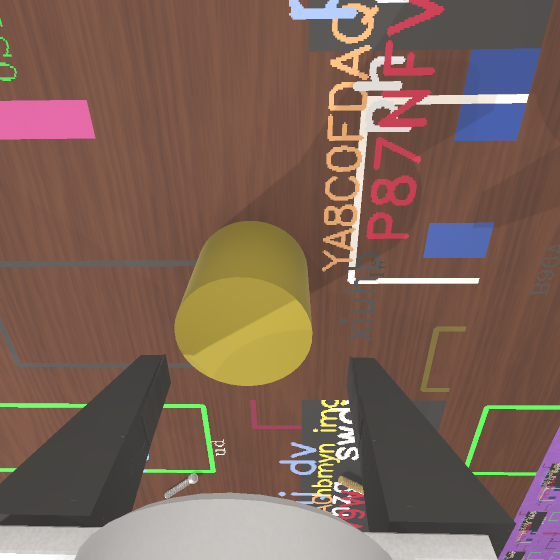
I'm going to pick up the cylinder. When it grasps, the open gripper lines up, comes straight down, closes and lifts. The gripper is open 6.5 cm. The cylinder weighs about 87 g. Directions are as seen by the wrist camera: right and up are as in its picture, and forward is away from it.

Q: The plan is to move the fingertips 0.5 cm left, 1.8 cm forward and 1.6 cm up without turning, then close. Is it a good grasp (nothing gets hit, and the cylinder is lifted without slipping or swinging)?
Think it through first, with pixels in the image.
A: Open fingertips: (167, 320) and (328, 321)
Their height above the table: 3.3 cm
Way in: clear.
The fingers overlap it by 1.5 cm from their tips.
Width at the pads: 5.0 cm
Once gripped, the pads press on it head-on.
Weight: about 87 g
Center of mass: (248, 300), 0.4 cm horizontally from the middle of where it's gripped
The pads can hold that.
Answer: Yes.
